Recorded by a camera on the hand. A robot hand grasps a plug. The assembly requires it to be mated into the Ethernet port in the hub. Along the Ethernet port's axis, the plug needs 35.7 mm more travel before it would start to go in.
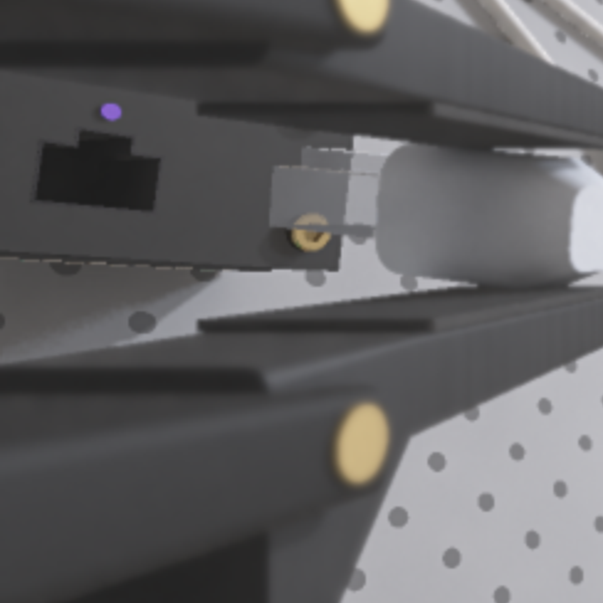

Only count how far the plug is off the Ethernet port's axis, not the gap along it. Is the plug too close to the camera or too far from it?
Too far

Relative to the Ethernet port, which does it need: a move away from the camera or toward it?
toward

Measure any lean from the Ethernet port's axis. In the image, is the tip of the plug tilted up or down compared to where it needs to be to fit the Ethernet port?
up

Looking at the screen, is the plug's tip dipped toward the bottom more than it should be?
No

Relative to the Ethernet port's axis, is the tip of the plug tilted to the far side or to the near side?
Near side

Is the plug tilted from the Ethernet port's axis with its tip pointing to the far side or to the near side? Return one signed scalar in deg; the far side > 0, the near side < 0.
-10

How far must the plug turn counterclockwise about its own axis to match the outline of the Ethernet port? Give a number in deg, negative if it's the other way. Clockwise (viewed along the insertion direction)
-6

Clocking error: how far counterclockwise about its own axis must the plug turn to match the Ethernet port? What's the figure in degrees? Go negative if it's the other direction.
-6
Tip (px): [317, 196]
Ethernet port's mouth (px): [100, 178]
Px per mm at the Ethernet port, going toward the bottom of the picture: 8.0
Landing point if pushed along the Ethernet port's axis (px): [143, 198]
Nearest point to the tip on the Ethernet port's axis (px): [275, 173]
